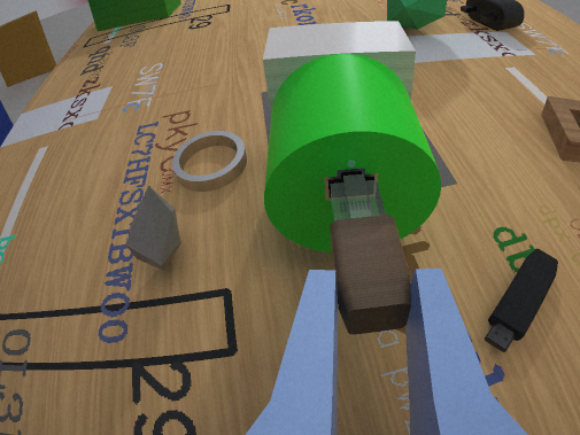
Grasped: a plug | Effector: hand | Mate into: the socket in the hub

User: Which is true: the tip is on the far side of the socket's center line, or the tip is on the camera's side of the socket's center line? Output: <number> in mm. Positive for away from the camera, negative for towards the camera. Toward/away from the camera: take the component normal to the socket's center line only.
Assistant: -0.7
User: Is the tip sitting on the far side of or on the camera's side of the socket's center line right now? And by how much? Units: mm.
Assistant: 0.7 mm to the camera's side
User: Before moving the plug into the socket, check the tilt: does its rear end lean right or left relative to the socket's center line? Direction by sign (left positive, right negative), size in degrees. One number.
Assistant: -2
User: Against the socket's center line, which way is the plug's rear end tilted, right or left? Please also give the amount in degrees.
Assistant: 2 degrees right
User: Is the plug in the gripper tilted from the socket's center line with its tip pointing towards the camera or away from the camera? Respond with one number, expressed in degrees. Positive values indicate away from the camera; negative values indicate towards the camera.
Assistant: +4
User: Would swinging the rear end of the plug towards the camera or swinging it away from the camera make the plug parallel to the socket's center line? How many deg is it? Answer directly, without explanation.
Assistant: 4 degrees away
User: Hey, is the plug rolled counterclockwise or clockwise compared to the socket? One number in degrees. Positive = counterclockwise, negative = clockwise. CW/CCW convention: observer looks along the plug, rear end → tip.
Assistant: -1
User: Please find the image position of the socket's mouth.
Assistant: x=351, y=187
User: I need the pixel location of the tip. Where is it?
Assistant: x=353, y=190
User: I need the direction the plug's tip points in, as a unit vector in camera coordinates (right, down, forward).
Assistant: [-0.12, -0.63, 0.76]
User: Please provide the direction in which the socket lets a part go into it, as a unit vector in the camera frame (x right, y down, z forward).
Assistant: [-0.10, -0.69, 0.71]
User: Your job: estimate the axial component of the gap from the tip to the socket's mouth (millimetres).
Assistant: 2.1
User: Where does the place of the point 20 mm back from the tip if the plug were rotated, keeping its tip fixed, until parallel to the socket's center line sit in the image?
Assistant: x=362, y=256
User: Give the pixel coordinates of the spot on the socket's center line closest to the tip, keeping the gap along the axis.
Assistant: x=352, y=193
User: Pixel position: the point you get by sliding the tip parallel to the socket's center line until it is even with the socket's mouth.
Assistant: x=352, y=185
